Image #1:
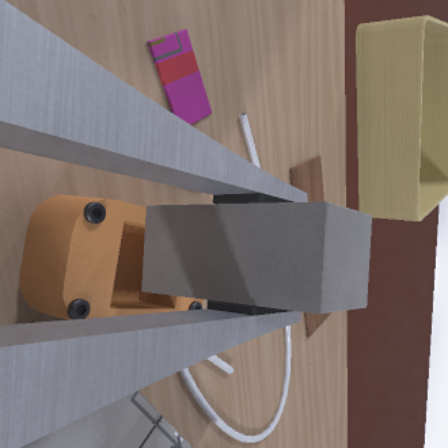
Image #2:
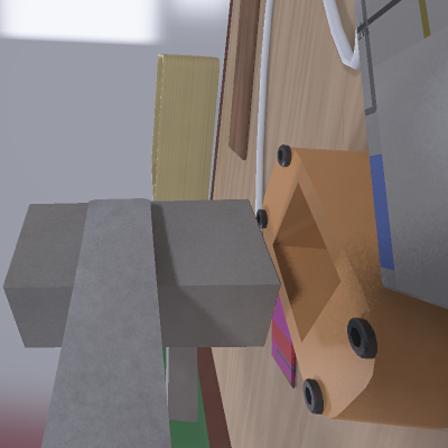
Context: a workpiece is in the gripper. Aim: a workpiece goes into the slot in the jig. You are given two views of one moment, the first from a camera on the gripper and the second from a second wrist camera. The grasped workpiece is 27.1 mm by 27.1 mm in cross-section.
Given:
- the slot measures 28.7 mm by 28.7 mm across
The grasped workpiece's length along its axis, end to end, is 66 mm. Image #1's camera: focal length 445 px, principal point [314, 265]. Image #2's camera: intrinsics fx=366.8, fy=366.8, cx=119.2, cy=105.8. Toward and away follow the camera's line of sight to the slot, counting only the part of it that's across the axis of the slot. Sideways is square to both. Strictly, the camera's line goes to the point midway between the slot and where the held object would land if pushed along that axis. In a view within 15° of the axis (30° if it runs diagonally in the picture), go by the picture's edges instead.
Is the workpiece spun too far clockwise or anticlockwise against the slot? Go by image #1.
anticlockwise

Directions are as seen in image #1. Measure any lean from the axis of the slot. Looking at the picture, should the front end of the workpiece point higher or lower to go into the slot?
higher

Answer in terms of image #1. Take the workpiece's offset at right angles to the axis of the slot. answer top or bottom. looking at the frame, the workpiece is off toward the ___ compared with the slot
top

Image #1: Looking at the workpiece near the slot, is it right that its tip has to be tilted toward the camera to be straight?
Yes

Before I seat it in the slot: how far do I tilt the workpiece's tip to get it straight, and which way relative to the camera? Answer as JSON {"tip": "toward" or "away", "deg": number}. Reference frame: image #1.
{"tip": "toward", "deg": 4}
